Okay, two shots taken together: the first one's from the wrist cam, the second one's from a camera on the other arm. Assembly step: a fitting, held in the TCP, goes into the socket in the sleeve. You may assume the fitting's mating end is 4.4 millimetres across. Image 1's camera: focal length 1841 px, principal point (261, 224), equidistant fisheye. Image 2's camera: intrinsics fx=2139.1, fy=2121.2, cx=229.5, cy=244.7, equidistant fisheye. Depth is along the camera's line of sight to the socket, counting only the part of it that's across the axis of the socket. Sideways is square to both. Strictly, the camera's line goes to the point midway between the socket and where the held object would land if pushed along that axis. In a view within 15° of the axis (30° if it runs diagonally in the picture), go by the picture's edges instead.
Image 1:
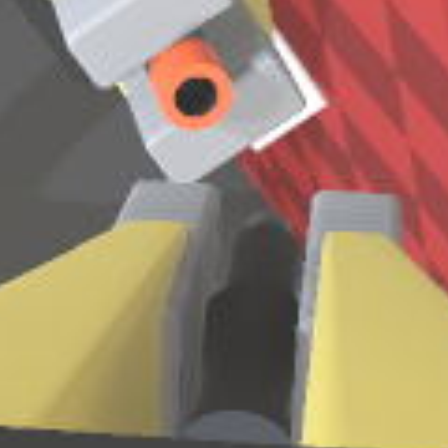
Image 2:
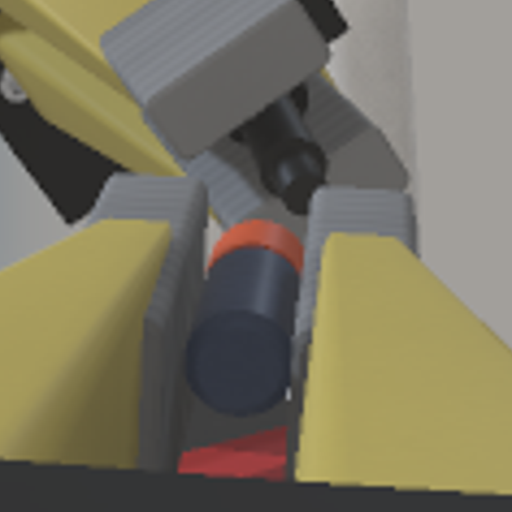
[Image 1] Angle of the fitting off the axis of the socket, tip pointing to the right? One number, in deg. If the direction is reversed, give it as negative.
+13
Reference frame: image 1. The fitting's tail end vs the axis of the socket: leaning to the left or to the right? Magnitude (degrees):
13° left
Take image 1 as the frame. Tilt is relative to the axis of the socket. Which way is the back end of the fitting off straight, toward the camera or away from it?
Toward the camera, by 13°.
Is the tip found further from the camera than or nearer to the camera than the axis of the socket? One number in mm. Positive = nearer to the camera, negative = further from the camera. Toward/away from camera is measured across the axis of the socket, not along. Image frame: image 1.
-2.7
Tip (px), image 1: (269, 230)
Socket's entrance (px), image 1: (196, 96)
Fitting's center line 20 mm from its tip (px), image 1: (255, 325)
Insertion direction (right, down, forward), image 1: [-0.23, -0.49, 0.84]
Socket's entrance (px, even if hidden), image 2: (259, 267)
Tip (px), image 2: (306, 195)
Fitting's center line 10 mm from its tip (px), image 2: (284, 150)
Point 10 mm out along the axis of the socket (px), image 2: (265, 233)
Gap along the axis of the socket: 25.0 mm
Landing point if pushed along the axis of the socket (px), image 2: (295, 275)
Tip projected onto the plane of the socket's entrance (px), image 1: (214, 113)
